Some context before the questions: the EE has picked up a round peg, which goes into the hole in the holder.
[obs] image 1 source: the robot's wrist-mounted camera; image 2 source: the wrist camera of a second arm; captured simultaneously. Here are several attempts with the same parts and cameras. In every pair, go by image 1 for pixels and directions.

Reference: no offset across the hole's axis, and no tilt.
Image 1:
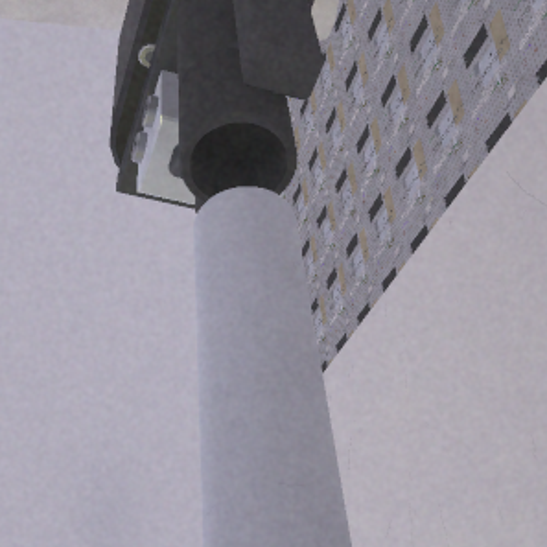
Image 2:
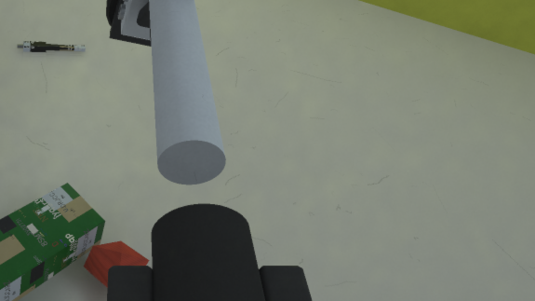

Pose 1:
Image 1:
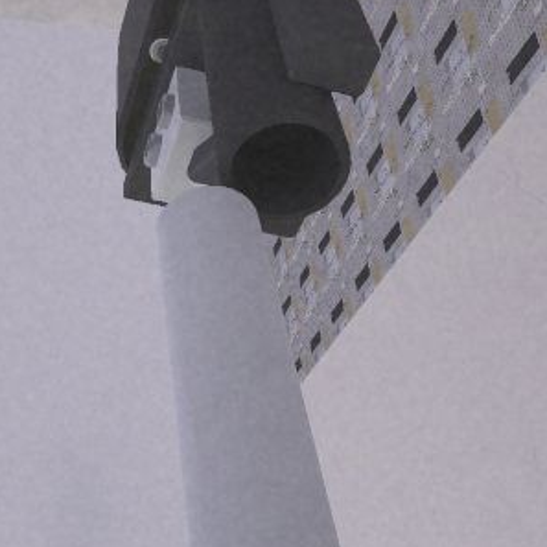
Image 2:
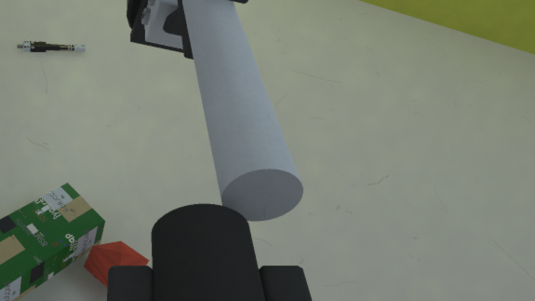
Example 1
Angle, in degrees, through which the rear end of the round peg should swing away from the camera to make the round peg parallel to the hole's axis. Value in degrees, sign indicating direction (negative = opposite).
-1
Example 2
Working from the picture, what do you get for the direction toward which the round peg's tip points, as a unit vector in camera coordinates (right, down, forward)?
[-0.08, -0.65, 0.76]
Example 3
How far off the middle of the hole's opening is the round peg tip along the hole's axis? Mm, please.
1.7 mm

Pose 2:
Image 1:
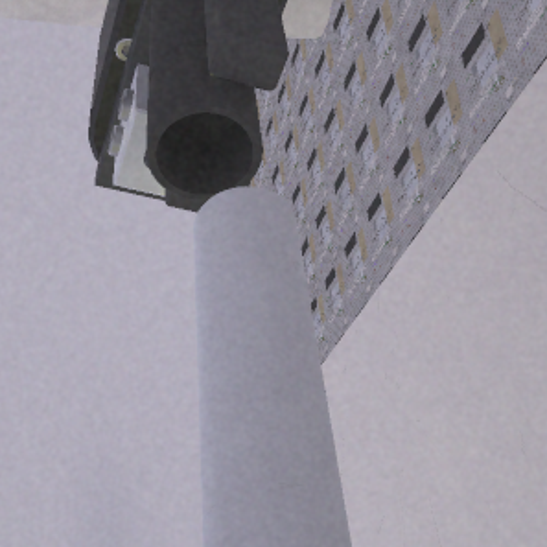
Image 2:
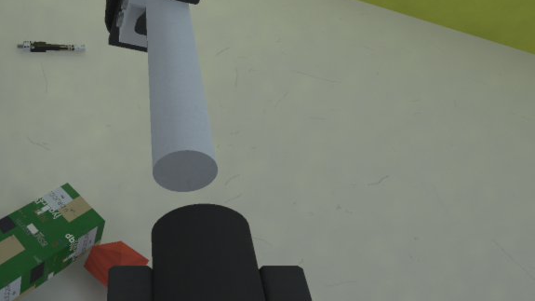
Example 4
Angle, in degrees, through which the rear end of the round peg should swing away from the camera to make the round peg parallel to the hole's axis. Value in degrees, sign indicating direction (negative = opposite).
0
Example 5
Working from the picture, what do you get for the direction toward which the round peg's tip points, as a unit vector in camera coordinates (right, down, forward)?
[0.00, -0.65, 0.76]
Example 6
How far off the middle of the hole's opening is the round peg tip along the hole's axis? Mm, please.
15.6 mm

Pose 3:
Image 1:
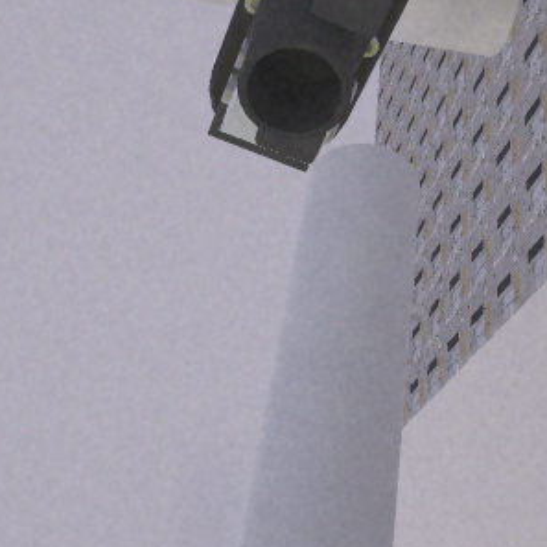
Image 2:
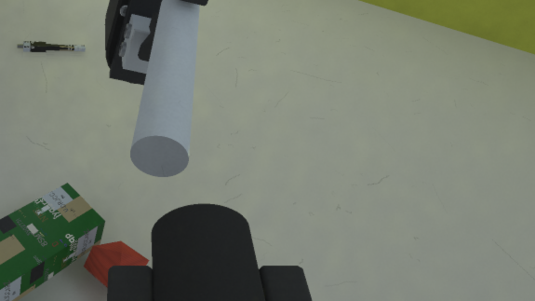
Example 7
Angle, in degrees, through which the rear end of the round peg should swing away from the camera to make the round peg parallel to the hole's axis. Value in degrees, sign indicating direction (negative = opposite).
-9
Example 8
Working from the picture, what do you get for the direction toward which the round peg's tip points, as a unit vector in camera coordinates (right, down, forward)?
[0.22, -0.74, 0.64]
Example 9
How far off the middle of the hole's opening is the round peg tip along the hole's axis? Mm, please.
23.7 mm
